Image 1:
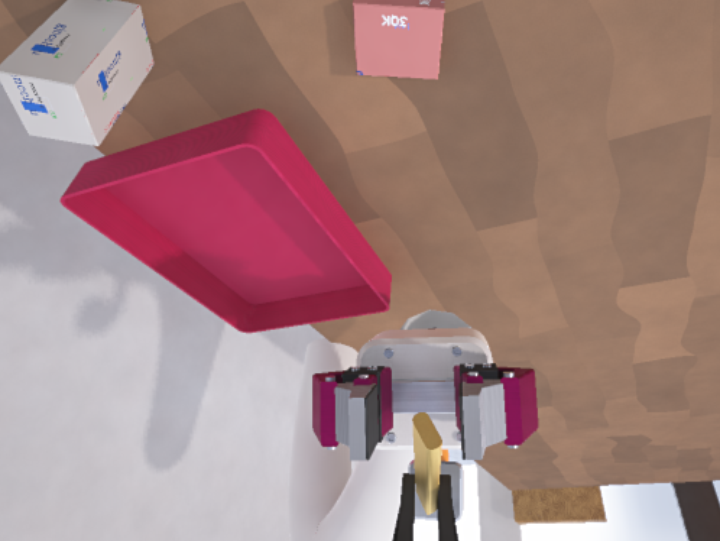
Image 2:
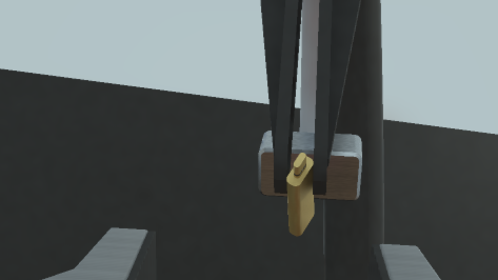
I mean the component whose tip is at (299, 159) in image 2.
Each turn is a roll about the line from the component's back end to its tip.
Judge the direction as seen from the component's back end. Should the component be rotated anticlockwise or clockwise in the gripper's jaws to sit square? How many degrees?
Clockwise, 28°
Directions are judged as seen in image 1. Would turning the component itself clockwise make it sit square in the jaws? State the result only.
Yes
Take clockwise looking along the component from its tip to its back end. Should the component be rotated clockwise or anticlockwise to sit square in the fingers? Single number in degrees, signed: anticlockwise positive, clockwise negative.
28
